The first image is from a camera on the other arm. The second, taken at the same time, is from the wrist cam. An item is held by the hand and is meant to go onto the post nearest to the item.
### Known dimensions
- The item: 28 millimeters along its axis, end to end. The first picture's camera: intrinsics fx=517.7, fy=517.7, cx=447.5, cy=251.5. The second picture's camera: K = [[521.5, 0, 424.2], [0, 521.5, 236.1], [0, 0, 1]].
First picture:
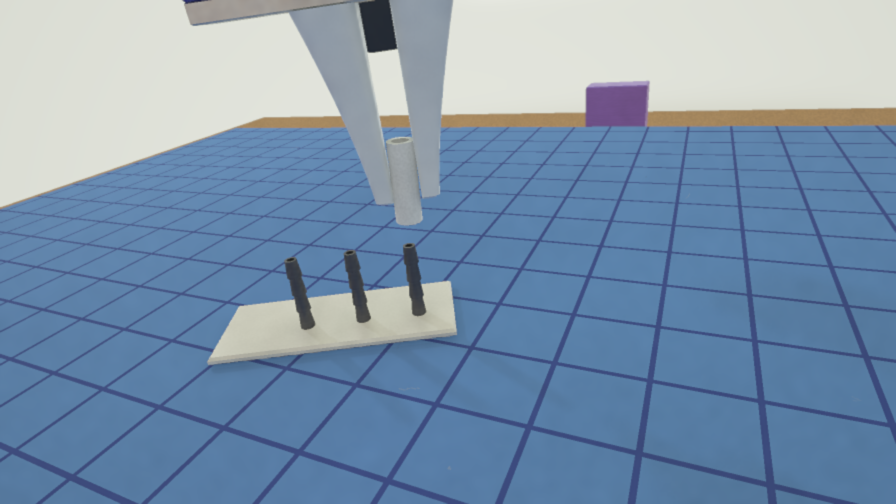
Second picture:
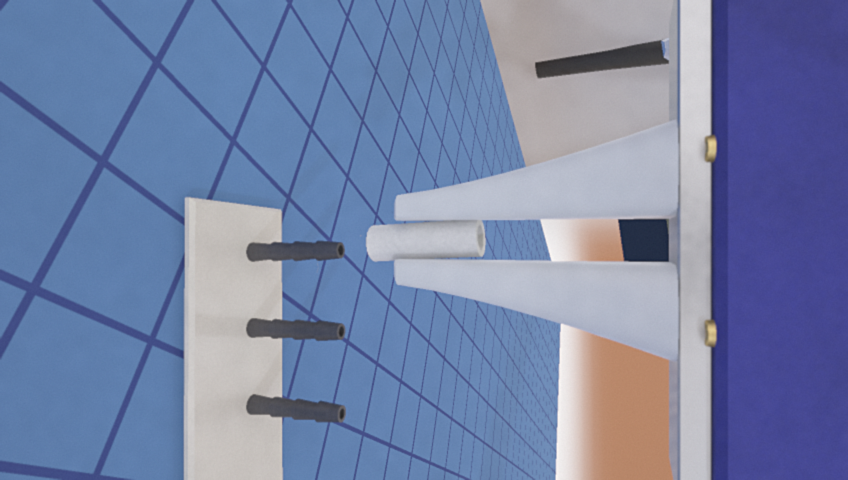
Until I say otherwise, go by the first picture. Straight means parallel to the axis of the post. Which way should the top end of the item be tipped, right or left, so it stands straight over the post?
It should be tipped left.

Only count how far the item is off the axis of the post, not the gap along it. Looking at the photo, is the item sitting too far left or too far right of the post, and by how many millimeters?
Too far right, 1.6 mm
